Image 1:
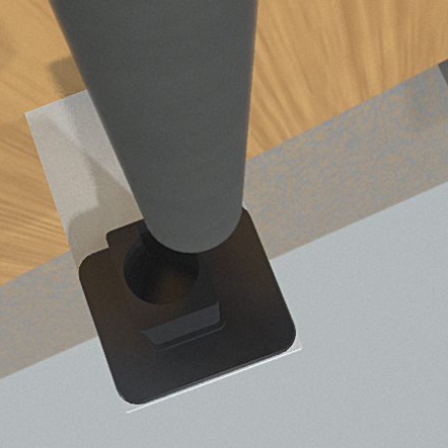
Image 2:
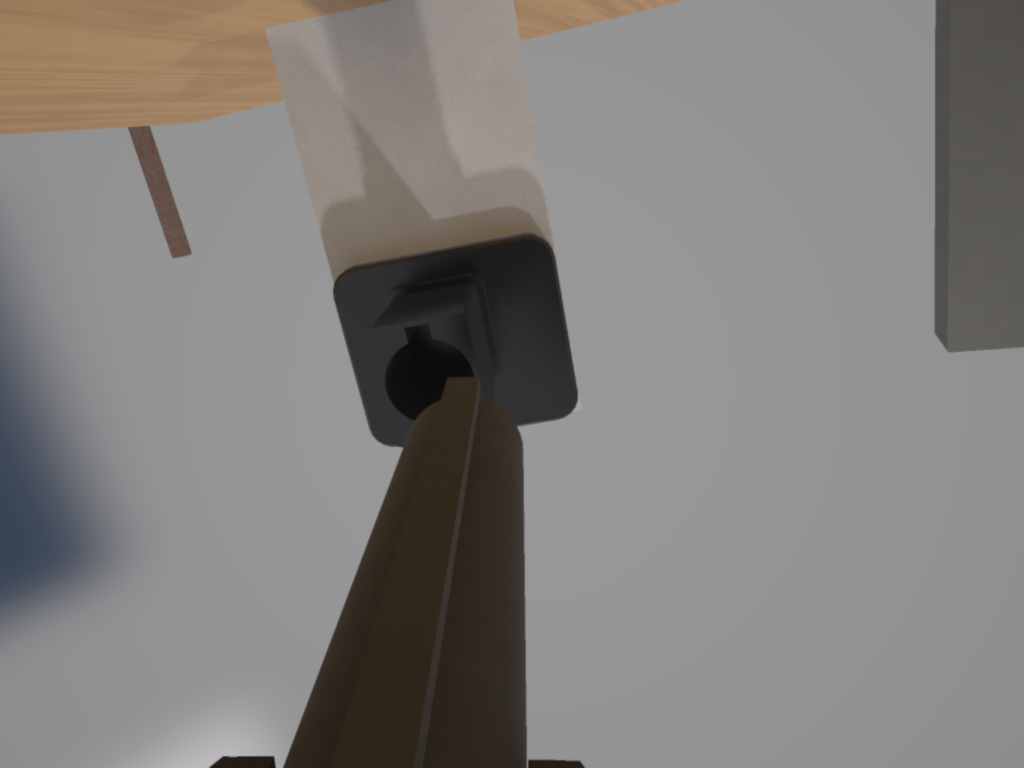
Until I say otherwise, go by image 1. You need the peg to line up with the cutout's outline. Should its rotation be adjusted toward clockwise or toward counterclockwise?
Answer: It should be adjusted toward counterclockwise.

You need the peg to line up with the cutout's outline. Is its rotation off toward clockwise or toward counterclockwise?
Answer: It's off toward clockwise.

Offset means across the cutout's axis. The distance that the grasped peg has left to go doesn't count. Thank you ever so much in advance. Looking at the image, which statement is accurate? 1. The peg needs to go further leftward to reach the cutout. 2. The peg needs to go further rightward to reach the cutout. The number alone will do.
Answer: 1

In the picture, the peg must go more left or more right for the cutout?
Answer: More left

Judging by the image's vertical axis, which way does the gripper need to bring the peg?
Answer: Down

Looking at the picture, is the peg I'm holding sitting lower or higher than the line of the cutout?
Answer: higher

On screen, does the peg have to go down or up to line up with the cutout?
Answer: Down
